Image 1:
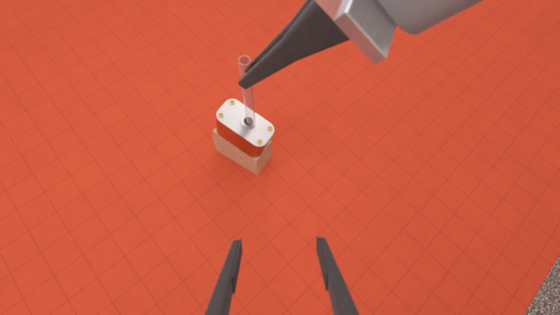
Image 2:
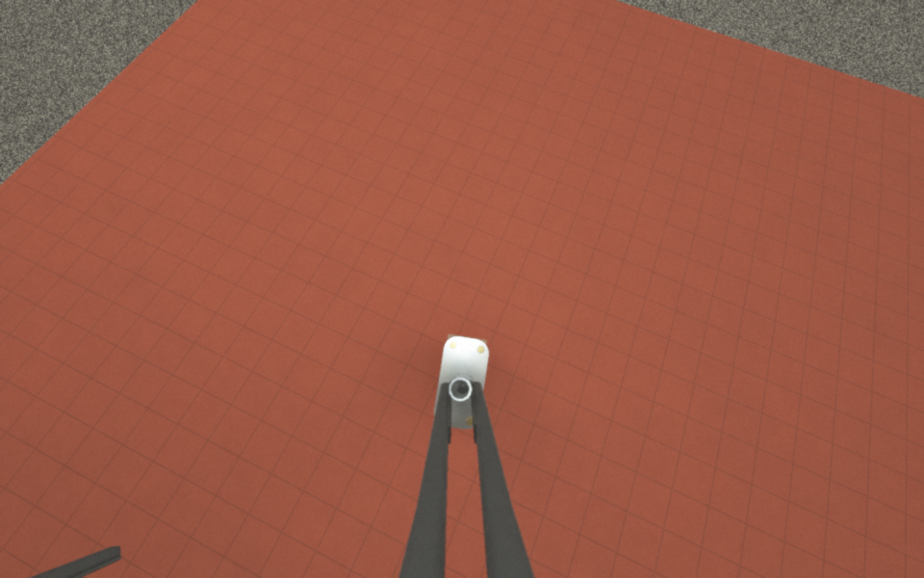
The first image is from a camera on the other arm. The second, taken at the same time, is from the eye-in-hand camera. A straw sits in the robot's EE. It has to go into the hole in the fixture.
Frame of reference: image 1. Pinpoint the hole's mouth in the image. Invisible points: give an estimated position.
(248, 120)

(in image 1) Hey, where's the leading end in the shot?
(250, 120)

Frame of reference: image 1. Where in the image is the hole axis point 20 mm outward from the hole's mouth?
(250, 110)

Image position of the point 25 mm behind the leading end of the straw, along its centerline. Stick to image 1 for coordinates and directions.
(249, 105)

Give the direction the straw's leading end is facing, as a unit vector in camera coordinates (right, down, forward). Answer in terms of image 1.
[-0.04, 0.39, 0.92]

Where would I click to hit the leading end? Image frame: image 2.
(463, 391)

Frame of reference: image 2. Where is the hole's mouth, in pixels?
(463, 386)

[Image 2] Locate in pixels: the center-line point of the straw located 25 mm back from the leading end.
(462, 390)

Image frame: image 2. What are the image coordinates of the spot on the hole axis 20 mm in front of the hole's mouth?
(463, 392)

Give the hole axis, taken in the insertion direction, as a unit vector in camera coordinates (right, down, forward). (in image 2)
[0.00, 0.13, 0.99]

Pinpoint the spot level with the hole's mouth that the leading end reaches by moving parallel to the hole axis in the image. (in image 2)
(463, 390)

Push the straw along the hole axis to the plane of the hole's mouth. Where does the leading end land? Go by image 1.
(250, 121)

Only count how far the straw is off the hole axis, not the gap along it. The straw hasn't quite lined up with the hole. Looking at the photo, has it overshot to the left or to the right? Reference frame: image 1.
It has overshot to the right.

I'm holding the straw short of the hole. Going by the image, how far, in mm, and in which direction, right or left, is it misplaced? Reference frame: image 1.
2 mm, right

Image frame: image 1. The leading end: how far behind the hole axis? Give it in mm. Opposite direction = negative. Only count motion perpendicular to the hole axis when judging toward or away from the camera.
0

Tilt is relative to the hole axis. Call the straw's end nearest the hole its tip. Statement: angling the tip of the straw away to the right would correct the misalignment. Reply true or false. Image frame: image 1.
false

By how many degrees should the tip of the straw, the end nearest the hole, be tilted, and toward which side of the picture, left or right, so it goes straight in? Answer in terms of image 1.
10° to the left

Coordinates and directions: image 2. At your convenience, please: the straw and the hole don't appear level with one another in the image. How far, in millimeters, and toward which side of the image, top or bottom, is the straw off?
Toward the bottom, 2 mm

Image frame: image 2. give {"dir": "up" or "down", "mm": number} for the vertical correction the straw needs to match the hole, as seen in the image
{"dir": "up", "mm": 2}
